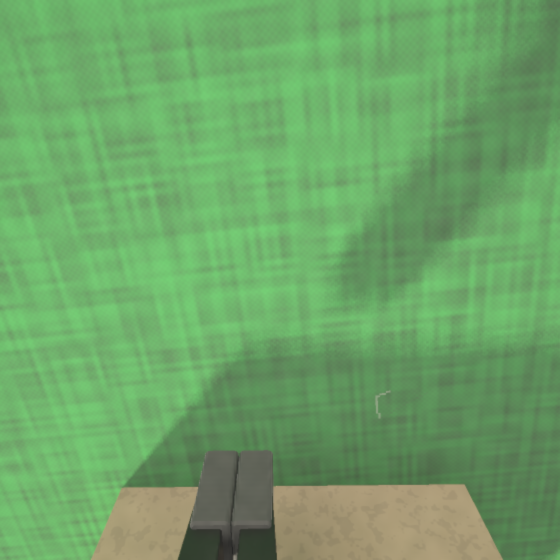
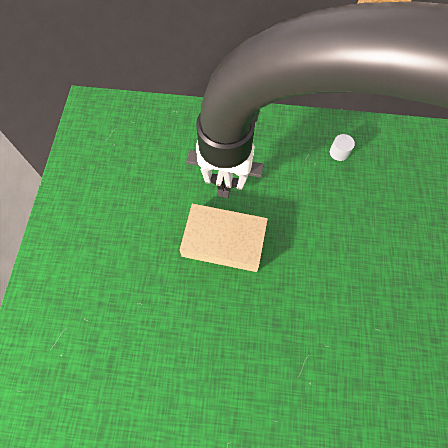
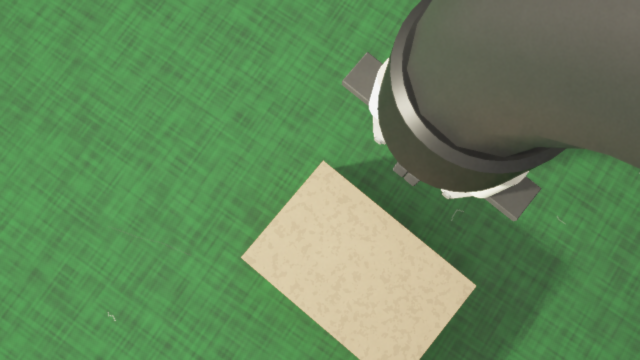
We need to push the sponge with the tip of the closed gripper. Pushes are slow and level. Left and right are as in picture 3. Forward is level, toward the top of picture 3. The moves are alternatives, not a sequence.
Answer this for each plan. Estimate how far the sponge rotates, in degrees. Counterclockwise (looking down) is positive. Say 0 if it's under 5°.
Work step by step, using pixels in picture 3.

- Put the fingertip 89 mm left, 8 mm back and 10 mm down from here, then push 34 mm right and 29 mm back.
Center of mass: (356, 271)
Path: (254, 186) to (313, 235)
The line of the push goes through the center of mass.
That leaves almost no lever to turn it.
Answer: 0

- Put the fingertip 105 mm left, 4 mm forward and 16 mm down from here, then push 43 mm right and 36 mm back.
Center of mass: (356, 271)
Path: (228, 167) to (301, 228)
Looking along the push, its line passes 1 mm right of the center of mass.
That leaves almost no lever to turn it.
Answer: 0

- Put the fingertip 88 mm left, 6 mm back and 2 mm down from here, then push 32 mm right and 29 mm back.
Center of mass: (356, 271)
Path: (254, 179) to (311, 231)
The line of the push goes through the center of mass.
That leaves almost no lever to turn it.
Answer: 0

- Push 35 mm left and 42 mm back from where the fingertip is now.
Center of mass: (356, 271)
Path: (410, 169) to (348, 244)
Looking along the push, its line passes 13 mm right of the center of mass.
Pushing on the right turns it counterclockwise.
Answer: 10

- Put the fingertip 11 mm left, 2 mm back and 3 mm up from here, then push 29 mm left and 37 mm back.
Center of mass: (356, 271)
Path: (391, 172) to (339, 239)
Looking along the push, its line passes 19 mm right of the center of mass.
Pushing on the right turns it counterclockwise.
Answer: 16
